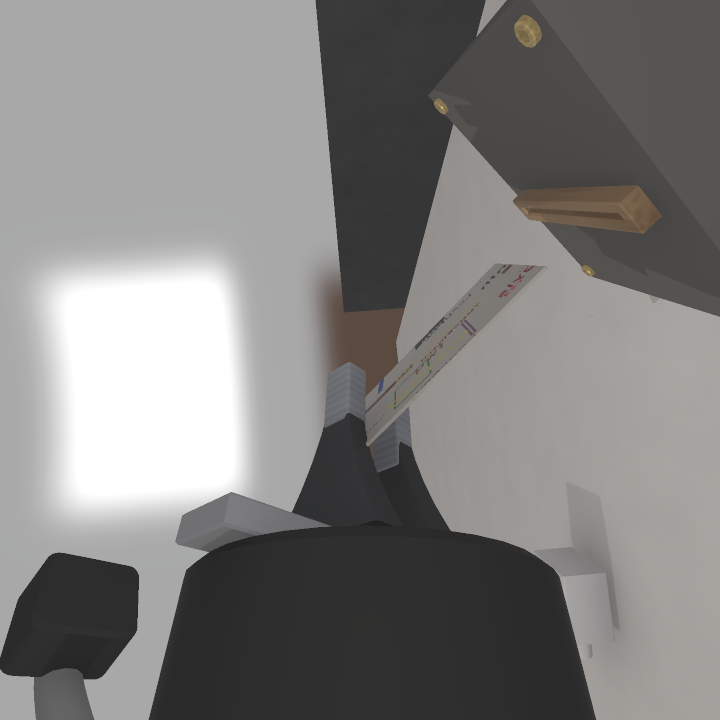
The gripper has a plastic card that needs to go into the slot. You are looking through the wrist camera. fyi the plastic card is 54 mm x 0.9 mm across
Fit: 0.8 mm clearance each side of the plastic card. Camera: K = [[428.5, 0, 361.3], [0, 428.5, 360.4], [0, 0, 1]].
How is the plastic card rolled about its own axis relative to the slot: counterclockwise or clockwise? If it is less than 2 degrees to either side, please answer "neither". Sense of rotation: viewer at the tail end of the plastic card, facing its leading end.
Counterclockwise

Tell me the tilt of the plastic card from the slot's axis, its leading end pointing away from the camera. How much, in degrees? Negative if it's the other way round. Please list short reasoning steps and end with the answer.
If it were straight, the plastic card would be seen about 81° from end-on
It's seen about 81° from end-on
Its tail end leans 81 - 81 = 0°
Answer: 0

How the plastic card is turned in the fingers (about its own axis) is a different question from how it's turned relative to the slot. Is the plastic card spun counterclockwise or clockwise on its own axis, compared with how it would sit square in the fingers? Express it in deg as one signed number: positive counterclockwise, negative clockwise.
30

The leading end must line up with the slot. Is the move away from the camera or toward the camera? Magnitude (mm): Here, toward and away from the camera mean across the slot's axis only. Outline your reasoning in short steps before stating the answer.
Leading end at [516, 265], slot at [563, 214]
Gap along the axis ≈ 20.4 mm
Pushed straight in, it lands at [571, 209]
Its miss has a component of 9.5 px toward the camera
Scale that way ≈ 1.16 px/mm
Offset = 9.5 / 1.16 = 8.2 mm
Answer: Away, 8.2 mm
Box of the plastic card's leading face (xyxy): [496, 263, 546, 268]
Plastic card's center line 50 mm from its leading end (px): [397, 385]
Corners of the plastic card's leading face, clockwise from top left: [496, 263], [543, 265], [546, 268], [498, 264]
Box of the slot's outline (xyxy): [522, 208, 624, 222]
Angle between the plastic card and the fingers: 66 degrees
